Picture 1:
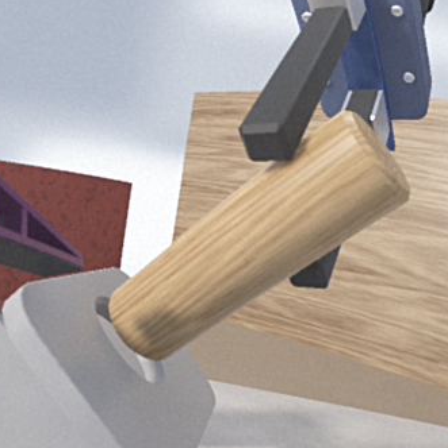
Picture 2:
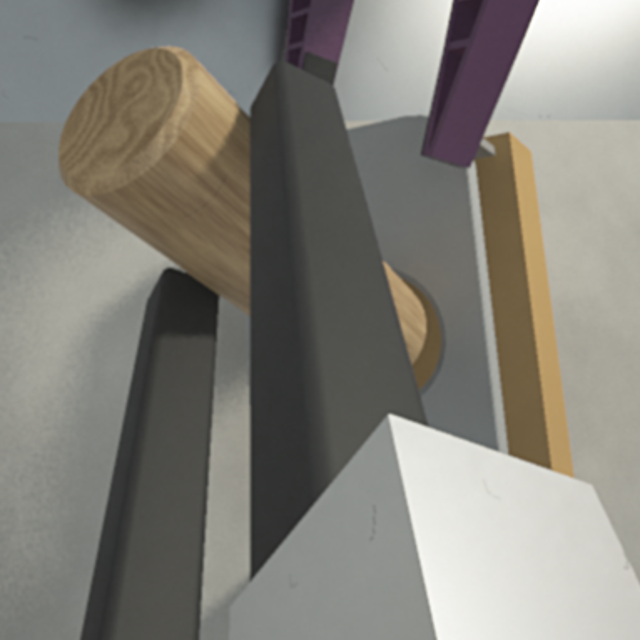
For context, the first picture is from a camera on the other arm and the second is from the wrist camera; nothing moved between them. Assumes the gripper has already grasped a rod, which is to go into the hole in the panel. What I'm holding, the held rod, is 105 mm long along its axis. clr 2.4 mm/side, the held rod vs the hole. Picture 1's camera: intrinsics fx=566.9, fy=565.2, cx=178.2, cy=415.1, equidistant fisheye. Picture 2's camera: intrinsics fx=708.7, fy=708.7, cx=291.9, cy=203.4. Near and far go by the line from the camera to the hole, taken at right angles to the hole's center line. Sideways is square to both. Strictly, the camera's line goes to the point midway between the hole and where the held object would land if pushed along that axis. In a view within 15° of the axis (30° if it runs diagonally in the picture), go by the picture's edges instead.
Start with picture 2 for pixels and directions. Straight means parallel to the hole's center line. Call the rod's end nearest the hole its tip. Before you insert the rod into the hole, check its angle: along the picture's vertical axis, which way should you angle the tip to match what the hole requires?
Up
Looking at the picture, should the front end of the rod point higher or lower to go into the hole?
higher
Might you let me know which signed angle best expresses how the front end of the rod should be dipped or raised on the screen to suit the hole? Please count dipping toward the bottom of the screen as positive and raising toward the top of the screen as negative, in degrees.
-22°
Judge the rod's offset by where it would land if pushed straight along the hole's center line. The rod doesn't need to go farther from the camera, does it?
Yes, it does.
